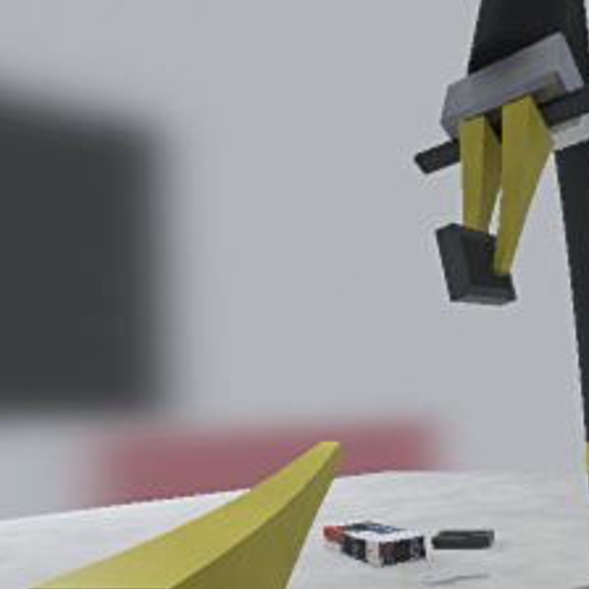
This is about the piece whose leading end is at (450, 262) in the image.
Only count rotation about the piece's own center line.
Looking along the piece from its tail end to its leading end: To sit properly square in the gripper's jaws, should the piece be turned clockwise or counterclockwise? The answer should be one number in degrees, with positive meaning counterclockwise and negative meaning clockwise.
6
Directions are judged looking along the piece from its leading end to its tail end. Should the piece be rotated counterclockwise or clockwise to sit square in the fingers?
Clockwise
